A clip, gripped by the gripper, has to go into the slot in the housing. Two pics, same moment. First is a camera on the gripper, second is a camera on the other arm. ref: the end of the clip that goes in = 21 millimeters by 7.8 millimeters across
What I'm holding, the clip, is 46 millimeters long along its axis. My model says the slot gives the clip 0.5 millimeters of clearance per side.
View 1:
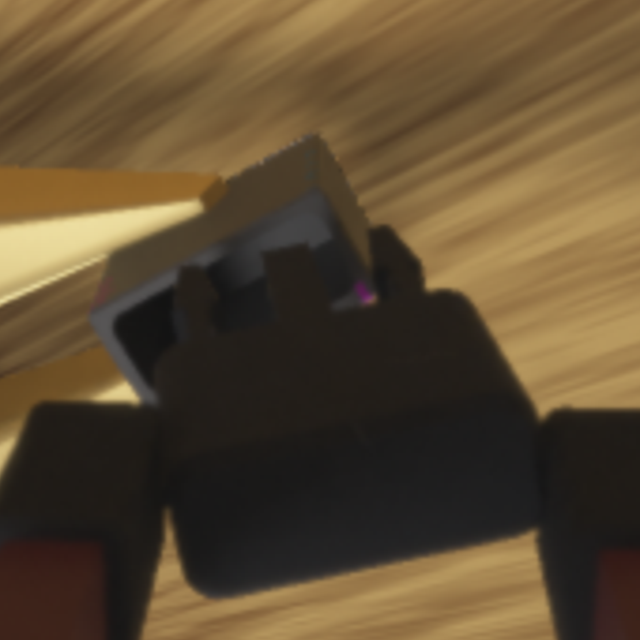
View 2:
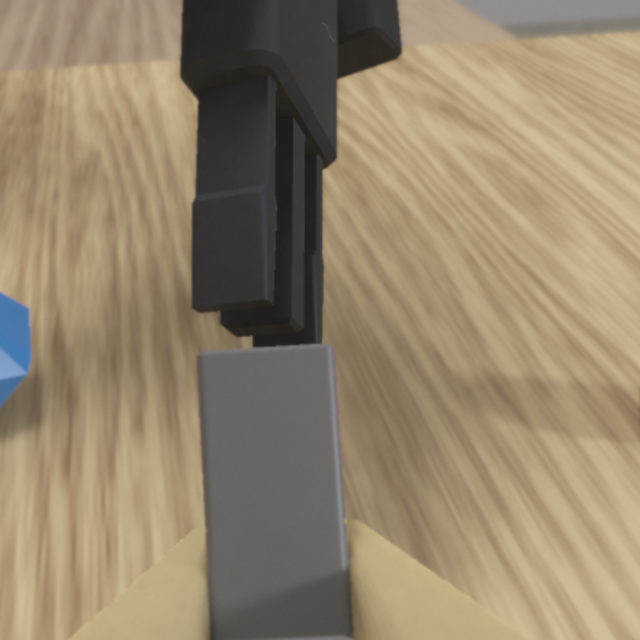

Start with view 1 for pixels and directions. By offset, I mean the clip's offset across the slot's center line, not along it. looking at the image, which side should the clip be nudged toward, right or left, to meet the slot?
left
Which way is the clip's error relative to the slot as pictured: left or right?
Right
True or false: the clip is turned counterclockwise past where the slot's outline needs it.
False
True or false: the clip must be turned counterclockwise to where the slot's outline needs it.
True
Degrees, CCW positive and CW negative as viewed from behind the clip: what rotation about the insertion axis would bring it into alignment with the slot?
19°
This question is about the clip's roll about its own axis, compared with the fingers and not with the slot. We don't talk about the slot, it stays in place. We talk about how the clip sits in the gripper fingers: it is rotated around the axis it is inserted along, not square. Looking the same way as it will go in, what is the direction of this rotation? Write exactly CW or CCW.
CCW
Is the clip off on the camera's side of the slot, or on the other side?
the camera's side
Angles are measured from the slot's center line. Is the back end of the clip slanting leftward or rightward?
It slants rightward.
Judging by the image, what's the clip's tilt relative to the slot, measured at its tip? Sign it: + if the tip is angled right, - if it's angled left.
-6°
